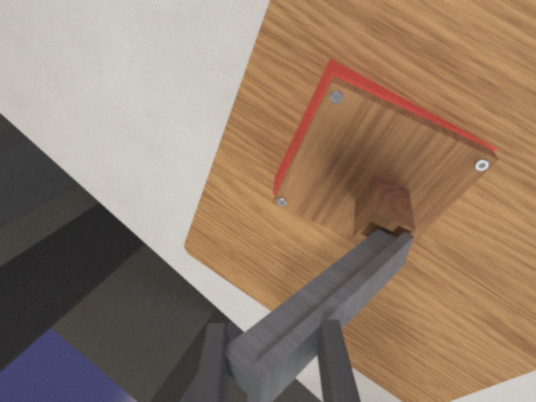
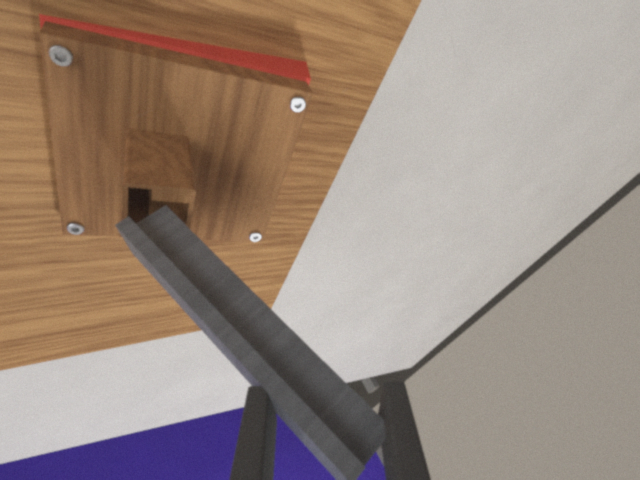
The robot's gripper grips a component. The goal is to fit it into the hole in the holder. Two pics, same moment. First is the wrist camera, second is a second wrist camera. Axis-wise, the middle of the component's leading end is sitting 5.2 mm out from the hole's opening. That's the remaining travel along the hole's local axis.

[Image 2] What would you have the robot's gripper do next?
Swing the component's rear end 32° to the left, pivoting on its leading end. Twist it 21° clockwise, as seen from its rear end. Move the component 3.8 mm to the right and 2.0 mm nearer to the camera. Then push it straight in.
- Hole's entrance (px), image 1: (382, 235)
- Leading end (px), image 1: (392, 242)
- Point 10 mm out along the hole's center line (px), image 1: (383, 249)
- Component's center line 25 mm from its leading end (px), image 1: (367, 264)
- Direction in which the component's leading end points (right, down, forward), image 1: [0.69, -0.31, 0.65]
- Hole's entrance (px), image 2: (158, 211)
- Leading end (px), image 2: (146, 225)
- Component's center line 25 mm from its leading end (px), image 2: (190, 270)
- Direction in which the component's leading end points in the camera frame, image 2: [-0.72, -0.61, 0.34]
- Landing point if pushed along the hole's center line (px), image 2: (147, 215)
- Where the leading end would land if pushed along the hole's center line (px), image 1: (391, 235)
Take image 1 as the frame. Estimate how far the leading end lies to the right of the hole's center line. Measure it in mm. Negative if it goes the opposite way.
4.3
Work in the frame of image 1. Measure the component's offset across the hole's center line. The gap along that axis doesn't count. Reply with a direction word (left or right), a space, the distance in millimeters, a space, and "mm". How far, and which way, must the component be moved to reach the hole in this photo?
left 4.3 mm
